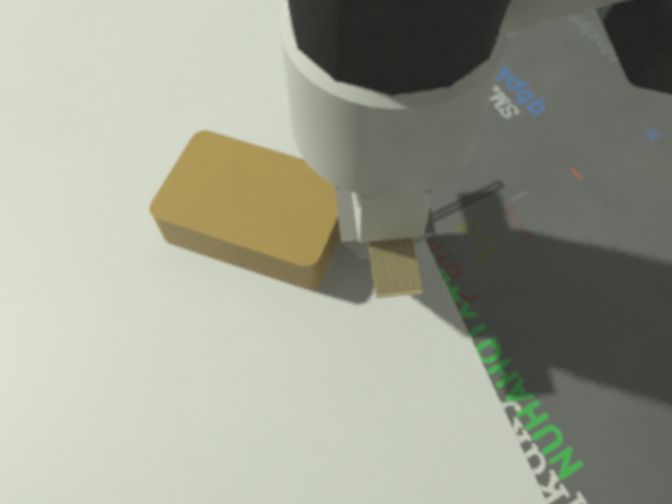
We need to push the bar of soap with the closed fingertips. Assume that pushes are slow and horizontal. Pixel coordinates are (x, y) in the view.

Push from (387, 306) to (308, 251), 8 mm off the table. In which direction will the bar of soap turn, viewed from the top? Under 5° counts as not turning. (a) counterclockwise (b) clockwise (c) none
c
